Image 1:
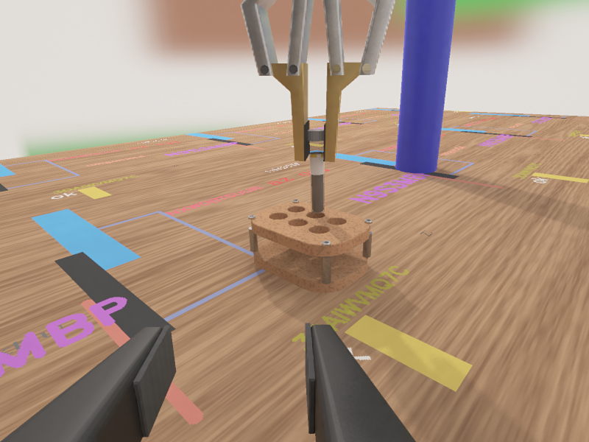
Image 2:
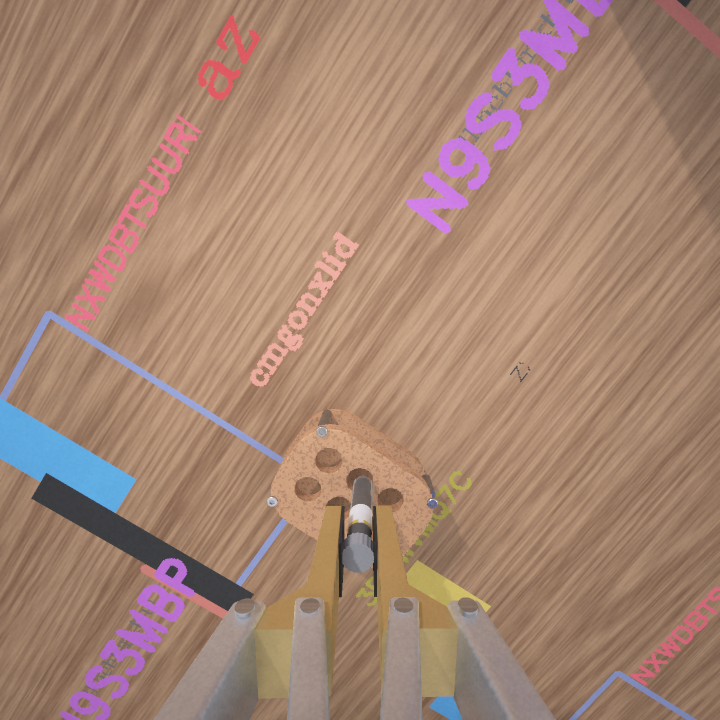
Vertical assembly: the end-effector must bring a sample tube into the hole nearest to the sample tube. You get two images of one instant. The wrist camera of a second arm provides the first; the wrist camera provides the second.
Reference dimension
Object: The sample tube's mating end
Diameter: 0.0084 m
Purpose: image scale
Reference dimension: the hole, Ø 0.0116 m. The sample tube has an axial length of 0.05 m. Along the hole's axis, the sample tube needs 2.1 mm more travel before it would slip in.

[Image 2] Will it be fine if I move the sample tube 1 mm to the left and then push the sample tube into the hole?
Yes. It's already straight, so go ahead.
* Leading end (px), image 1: (318, 211)
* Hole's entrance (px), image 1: (315, 214)
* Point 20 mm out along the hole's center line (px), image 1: (315, 183)
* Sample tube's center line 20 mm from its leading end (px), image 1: (317, 180)
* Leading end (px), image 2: (363, 483)
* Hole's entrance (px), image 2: (359, 481)
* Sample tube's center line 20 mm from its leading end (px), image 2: (361, 508)
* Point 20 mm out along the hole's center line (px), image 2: (358, 505)
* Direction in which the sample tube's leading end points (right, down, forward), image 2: [0.02, -0.18, 0.98]
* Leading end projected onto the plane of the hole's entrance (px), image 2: (363, 481)
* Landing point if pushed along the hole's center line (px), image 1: (318, 214)
